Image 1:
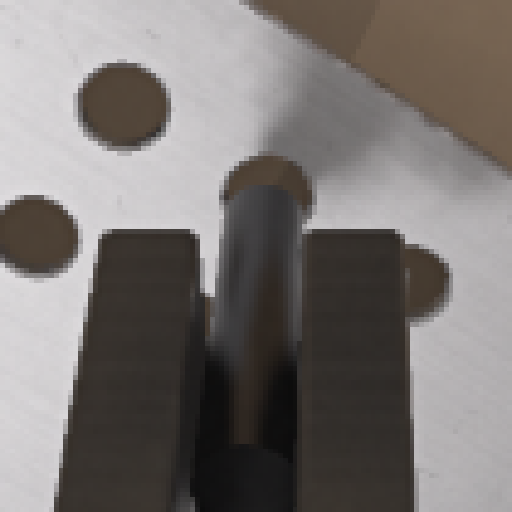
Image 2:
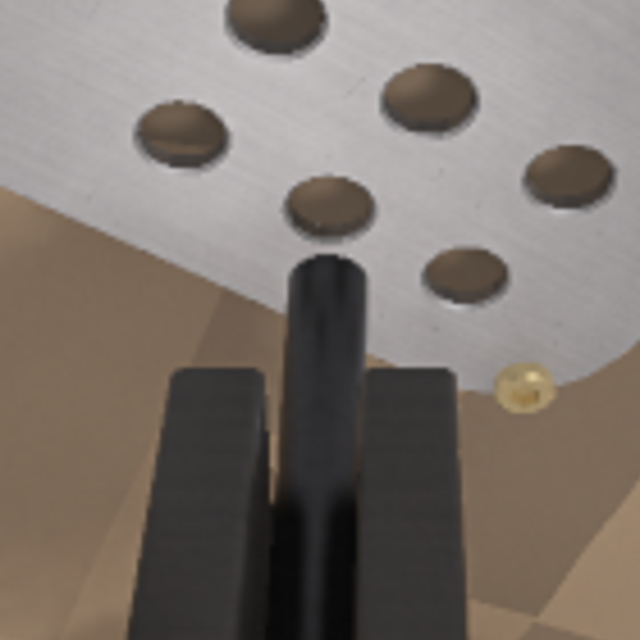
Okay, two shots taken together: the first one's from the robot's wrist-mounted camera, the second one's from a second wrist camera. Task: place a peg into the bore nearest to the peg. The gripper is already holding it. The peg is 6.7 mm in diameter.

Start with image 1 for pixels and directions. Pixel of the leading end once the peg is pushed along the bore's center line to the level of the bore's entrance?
[267, 185]

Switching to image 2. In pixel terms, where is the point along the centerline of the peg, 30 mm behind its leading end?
[315, 582]

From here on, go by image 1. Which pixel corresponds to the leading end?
[264, 222]

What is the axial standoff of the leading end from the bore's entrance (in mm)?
7.5 mm

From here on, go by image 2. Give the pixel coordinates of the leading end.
[328, 282]

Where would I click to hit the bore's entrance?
[329, 210]

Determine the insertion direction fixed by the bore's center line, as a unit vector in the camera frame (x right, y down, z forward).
[0.00, -0.80, 0.59]

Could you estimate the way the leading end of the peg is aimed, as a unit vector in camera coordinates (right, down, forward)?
[0.01, -0.81, 0.58]

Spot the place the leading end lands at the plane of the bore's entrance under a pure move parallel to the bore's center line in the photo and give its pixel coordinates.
[330, 221]

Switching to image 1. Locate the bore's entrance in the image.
[268, 198]

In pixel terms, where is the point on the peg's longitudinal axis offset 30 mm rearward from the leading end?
[250, 409]

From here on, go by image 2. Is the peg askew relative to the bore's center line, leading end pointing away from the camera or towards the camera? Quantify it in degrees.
towards, 1°

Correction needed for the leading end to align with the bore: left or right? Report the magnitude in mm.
left, 0.1 mm

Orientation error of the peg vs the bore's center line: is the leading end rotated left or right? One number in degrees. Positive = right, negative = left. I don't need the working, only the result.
0

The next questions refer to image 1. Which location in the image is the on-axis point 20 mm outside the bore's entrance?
[258, 307]

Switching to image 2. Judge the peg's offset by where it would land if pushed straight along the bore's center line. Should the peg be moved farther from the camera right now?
No
